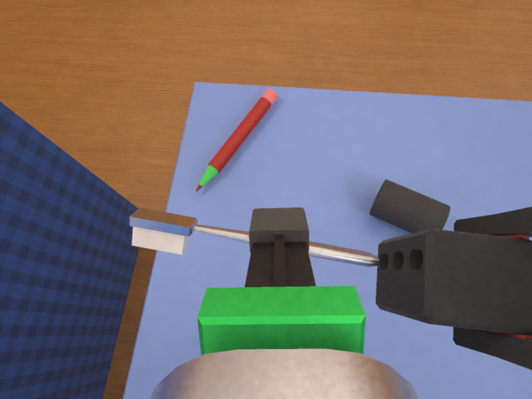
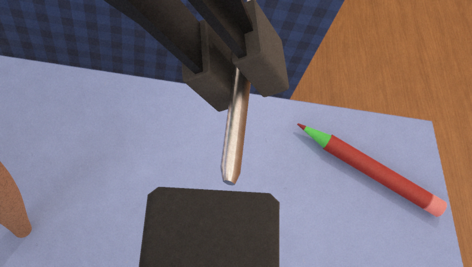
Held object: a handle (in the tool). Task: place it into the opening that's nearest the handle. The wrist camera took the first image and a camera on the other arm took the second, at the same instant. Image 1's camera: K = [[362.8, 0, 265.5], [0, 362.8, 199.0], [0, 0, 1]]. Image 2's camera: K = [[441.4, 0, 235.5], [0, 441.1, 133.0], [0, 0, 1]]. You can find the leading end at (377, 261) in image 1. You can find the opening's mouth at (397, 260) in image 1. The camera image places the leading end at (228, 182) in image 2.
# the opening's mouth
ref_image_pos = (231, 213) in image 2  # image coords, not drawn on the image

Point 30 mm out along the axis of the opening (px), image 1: (326, 252)
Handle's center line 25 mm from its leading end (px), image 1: (317, 250)
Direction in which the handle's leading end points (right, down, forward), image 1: [0.98, 0.18, 0.00]
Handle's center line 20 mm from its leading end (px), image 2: (236, 123)
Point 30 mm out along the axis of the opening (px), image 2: (235, 122)
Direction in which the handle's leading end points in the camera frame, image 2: [-0.11, 0.91, -0.39]
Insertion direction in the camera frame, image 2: [-0.04, 0.92, -0.39]
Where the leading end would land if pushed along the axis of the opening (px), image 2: (227, 211)
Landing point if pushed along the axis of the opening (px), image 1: (399, 263)
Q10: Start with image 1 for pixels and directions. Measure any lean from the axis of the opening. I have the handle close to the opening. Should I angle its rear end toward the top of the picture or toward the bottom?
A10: Bottom
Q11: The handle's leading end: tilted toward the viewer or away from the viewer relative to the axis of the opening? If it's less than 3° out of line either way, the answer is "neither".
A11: neither
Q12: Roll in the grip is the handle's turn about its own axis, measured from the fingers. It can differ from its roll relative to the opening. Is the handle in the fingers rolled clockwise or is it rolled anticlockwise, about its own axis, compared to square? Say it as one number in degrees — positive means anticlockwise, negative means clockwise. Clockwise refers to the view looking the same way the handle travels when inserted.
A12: 0.3
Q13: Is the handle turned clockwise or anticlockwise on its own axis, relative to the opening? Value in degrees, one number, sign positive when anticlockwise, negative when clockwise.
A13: -29.4
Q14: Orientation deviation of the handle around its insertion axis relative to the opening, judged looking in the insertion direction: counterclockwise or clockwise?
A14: clockwise
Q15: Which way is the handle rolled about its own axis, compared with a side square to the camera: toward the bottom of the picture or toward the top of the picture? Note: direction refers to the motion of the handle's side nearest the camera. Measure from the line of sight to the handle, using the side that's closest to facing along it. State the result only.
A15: Down
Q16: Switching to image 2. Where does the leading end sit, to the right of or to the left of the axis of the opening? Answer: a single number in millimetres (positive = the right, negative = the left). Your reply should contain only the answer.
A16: -1.2
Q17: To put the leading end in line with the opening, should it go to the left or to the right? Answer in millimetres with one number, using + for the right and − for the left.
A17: 1.2
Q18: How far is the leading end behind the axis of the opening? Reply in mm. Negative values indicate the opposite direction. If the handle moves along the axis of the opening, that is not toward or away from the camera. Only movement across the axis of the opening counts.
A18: -1.4
